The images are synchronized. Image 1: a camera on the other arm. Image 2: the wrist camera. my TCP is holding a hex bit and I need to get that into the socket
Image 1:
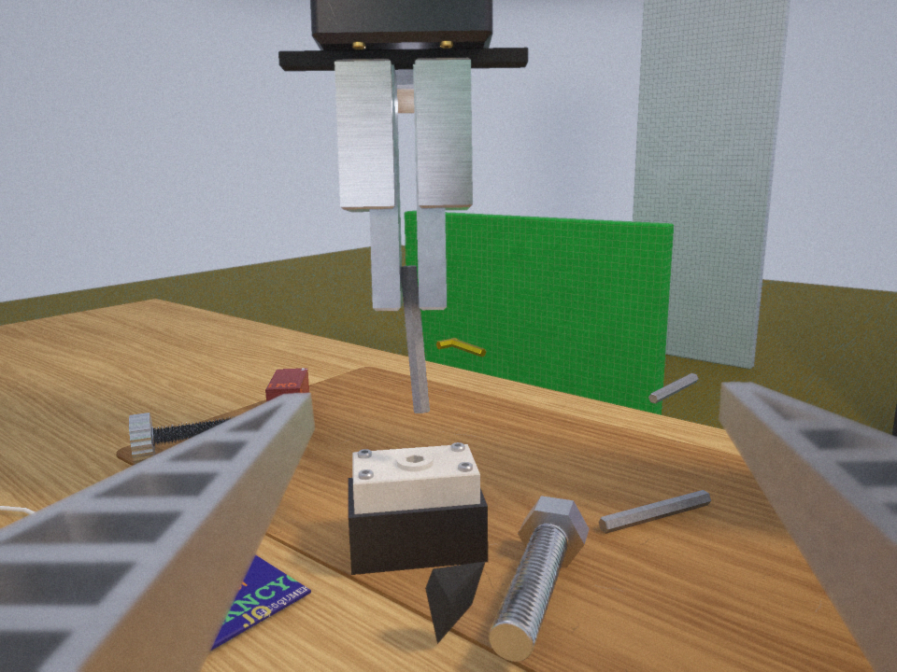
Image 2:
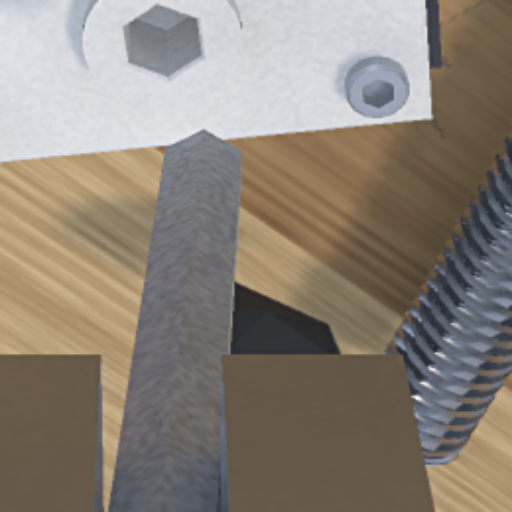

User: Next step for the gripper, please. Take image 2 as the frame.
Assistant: Swing the hex bit's rear end 3.8° to the right and 9.8° further from the camera, pivoting on its tip. Turn it 7.0° anticlockwise, as seen from its rear end. Move the hex bit 3.6 mm to the left. Then guide it straight in.
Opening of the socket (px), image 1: [414, 458]
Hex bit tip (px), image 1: [421, 411]
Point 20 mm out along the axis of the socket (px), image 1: [413, 415]
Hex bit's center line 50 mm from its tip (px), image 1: [411, 296]
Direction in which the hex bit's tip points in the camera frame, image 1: [0.09, 0.99, 0.09]
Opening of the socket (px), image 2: [162, 42]
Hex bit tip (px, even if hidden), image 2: [203, 166]
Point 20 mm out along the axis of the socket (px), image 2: [162, 160]
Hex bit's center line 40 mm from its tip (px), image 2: [175, 423]
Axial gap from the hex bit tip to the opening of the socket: 21.5 mm
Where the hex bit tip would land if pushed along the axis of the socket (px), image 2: [199, 39]
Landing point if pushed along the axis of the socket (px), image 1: [423, 458]
